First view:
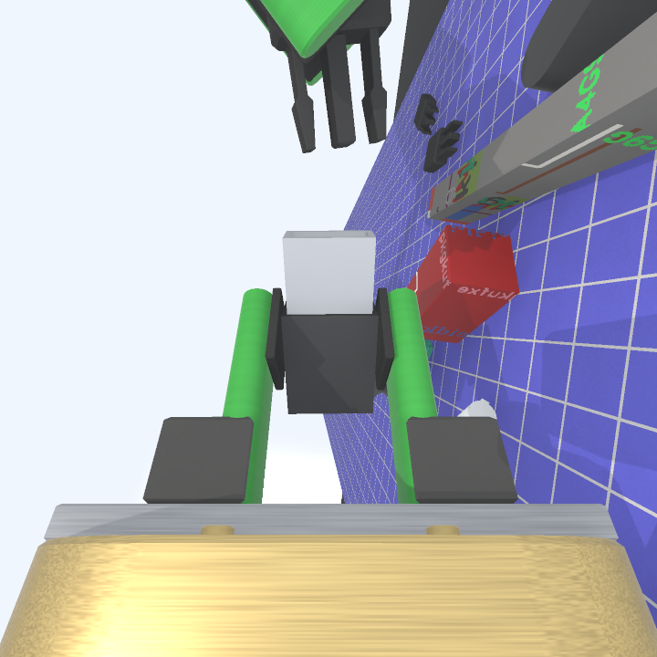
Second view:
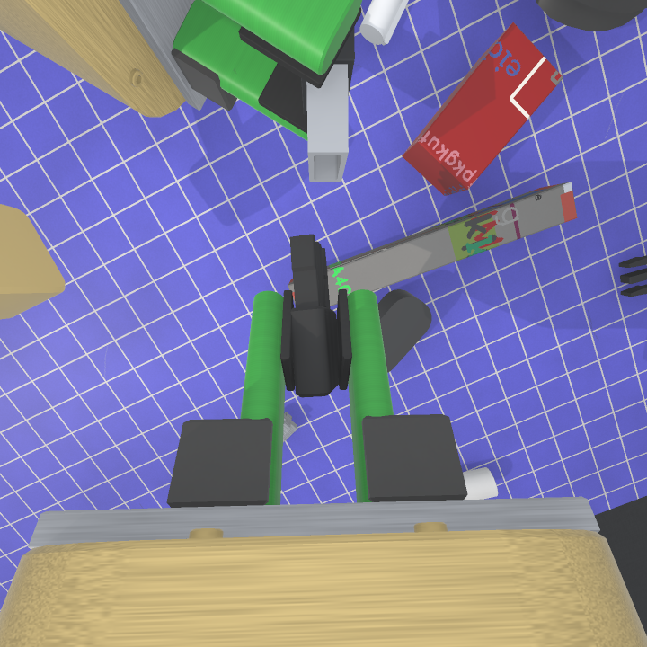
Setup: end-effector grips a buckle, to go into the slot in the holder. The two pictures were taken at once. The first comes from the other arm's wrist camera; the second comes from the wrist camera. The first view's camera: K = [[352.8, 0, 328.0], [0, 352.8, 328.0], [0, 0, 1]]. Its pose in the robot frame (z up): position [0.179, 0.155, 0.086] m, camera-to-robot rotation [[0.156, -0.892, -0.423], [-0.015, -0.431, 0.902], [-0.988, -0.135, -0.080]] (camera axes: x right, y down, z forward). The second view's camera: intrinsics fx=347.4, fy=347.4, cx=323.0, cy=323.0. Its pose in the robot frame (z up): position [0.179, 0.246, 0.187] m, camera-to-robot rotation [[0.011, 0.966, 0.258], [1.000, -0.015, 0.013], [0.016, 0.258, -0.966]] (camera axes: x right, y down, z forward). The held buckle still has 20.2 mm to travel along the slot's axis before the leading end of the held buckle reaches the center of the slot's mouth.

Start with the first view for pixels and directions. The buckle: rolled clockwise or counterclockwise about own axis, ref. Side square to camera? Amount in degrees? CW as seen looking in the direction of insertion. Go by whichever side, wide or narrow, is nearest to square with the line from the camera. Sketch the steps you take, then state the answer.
Across its tip, its midline runs from (304, 151) to (381, 140)
Square to the camera, that would run from (304, 152) to (384, 139)
So it's rolled about 15° counterclockwise
=> Counterclockwise, 15°

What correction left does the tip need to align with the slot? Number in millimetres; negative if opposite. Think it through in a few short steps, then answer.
Tip at (343, 146), slot at (329, 234)
Gap along the axis ≈ 20.2 mm
Pushed straight in, it lands at (342, 238)
Its miss has a component of 13.7 px right
Scale that way ≈ 3.93 px/mm
Offset = 13.7 / 3.93 = 3.5 mm
=> 3.5

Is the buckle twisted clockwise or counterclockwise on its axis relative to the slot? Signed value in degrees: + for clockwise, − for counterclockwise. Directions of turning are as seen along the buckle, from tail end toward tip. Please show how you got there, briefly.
Across its tip, its midline runs from (304, 151) to (381, 140)
Matched to the slot, that would run from (304, 152) to (383, 139)
So it's rolled about 12° counterclockwise
=> -12

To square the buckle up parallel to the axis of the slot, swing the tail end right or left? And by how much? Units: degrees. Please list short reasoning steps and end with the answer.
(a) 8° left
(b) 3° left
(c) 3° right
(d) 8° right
Tip at (343, 146)
10 mm back along its center line: (337, 94)
If it were straight, that would be at (344, 92)
The difference has a component of 6.5 px left
At about 4.73 px/mm, that's 6.5 / 4.73 = 1.4 mm
Its tail end leans asin(1.4 / 10) = 8° that way, so its tip points right
=> d

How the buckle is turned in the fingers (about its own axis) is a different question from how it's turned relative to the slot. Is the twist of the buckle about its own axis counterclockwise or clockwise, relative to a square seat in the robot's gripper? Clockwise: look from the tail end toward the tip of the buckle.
Counterclockwise

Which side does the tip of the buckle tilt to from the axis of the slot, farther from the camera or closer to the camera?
Closer

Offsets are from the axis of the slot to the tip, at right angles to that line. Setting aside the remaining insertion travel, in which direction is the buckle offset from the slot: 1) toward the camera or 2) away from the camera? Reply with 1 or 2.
1

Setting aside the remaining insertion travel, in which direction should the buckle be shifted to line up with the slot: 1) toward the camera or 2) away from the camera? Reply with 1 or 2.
2
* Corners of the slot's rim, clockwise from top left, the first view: (291, 231), (366, 231), (369, 236), (288, 237)
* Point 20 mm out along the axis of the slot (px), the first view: (328, 148)
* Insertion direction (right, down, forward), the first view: [0.01, 0.90, 0.43]
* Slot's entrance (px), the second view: (326, 168)
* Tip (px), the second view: (308, 243)
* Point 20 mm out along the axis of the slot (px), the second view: (327, 241)
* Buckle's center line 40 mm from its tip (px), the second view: (320, 378)
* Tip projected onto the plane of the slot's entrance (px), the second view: (307, 172)
